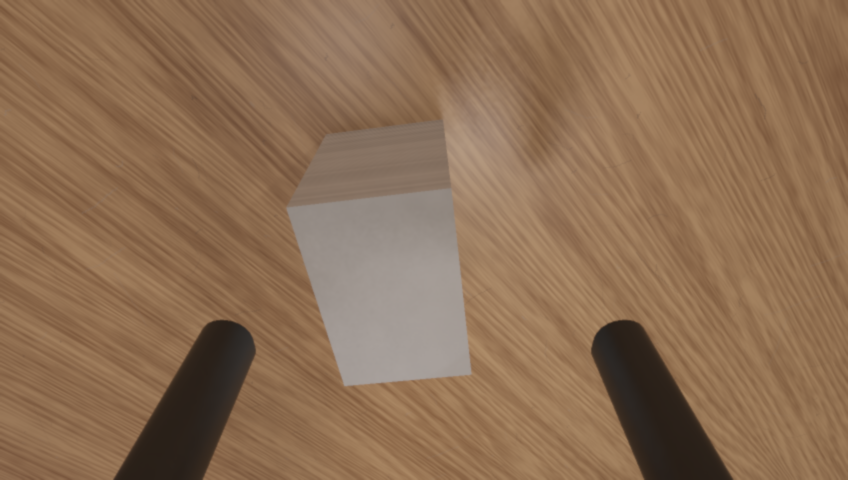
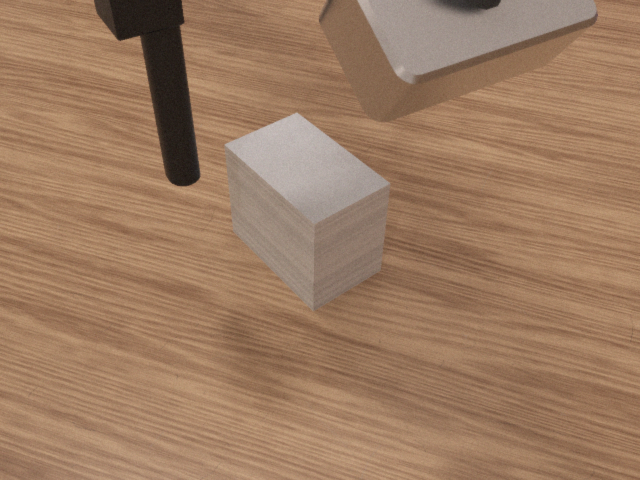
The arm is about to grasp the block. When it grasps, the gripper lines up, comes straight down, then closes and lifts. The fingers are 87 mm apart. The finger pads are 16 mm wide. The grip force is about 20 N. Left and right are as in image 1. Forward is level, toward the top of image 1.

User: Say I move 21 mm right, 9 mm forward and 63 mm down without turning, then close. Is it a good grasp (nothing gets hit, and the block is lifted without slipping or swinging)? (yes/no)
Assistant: no

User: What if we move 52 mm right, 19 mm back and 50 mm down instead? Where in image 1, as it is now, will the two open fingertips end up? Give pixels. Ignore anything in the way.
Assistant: [444, 281] and [676, 281]

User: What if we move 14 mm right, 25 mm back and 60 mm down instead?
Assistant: [350, 278] and [567, 278]
